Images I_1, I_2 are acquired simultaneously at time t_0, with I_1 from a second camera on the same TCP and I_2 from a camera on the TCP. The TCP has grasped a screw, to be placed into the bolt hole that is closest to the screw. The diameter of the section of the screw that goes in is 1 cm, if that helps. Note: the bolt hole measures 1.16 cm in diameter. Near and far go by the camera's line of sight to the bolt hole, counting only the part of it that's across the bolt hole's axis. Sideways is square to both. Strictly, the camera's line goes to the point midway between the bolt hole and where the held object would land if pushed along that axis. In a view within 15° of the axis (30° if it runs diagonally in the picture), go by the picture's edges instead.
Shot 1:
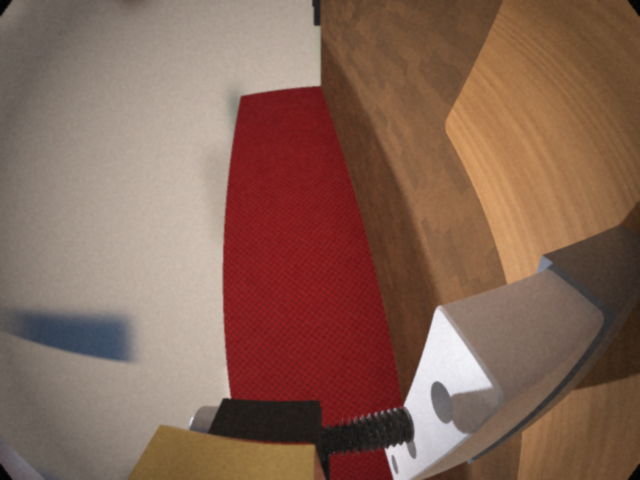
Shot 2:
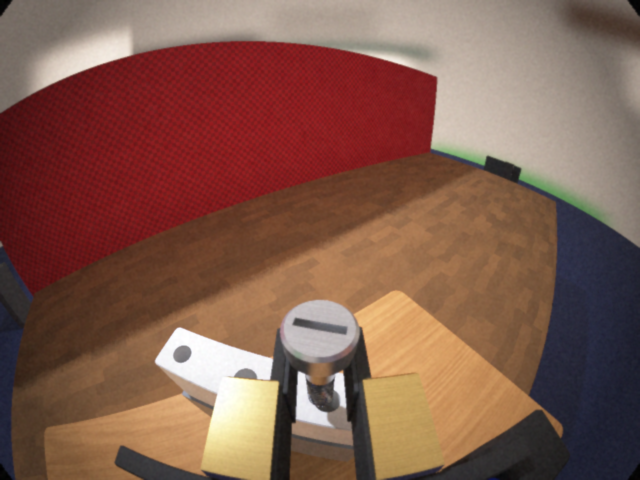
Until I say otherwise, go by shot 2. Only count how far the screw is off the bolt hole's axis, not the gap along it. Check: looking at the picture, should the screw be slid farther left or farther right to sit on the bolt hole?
Farther right
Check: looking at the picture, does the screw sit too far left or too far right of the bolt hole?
Too far left
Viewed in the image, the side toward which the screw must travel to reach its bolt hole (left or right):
Right
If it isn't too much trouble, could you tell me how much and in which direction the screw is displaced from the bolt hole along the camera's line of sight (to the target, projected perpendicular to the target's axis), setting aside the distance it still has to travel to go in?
1 mm toward the camera
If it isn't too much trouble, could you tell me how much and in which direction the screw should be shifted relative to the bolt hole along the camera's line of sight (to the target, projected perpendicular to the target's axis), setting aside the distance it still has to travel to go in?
1 mm away from the camera
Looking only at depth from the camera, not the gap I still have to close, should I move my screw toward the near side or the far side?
Toward the far side.
